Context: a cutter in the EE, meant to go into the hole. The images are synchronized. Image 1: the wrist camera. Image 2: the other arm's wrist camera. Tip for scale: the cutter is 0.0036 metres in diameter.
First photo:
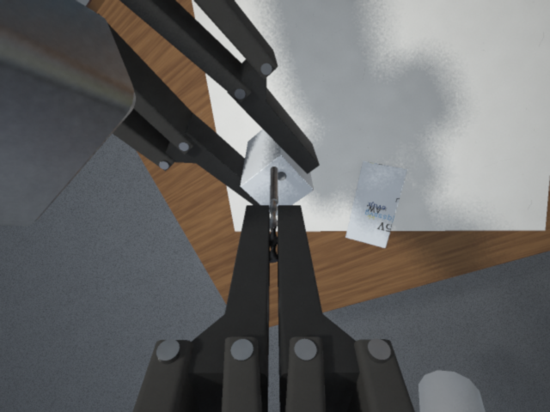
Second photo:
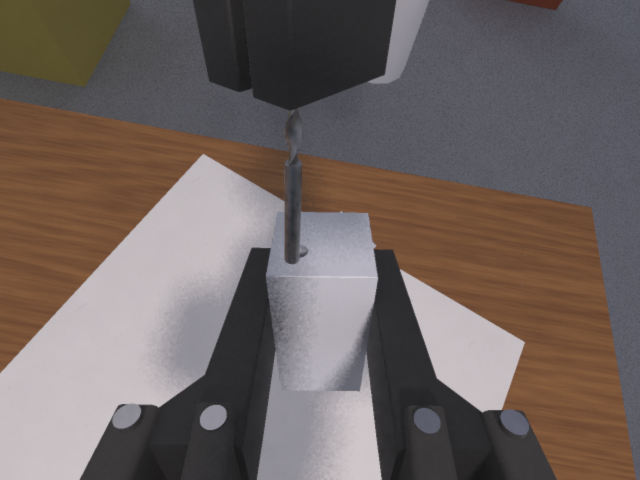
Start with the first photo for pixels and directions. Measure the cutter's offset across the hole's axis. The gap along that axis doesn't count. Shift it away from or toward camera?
Away

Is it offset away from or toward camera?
Toward

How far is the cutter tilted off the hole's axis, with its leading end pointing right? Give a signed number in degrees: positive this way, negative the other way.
0

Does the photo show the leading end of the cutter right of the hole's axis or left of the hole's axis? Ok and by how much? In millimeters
3 mm left

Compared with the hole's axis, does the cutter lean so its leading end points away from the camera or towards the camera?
Towards

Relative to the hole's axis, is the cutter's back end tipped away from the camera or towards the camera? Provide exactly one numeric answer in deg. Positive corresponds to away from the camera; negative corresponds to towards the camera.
4

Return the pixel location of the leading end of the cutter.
(274, 169)

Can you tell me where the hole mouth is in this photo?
(281, 176)

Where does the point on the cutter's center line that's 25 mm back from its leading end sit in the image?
(273, 201)

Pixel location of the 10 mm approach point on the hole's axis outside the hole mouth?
(281, 186)

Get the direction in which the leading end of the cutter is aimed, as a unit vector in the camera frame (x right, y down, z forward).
[0.00, -0.64, 0.77]

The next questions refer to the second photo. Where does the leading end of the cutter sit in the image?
(292, 260)

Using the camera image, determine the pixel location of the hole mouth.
(298, 251)

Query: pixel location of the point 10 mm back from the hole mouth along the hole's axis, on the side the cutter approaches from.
(296, 220)

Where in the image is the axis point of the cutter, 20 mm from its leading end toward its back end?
(292, 186)

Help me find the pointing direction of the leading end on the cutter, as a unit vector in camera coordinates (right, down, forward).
[-0.06, 0.79, 0.61]

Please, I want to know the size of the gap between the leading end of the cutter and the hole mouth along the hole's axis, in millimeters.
3

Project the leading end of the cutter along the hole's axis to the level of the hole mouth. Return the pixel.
(292, 269)

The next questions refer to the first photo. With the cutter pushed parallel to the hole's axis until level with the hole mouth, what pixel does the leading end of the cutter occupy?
(274, 166)
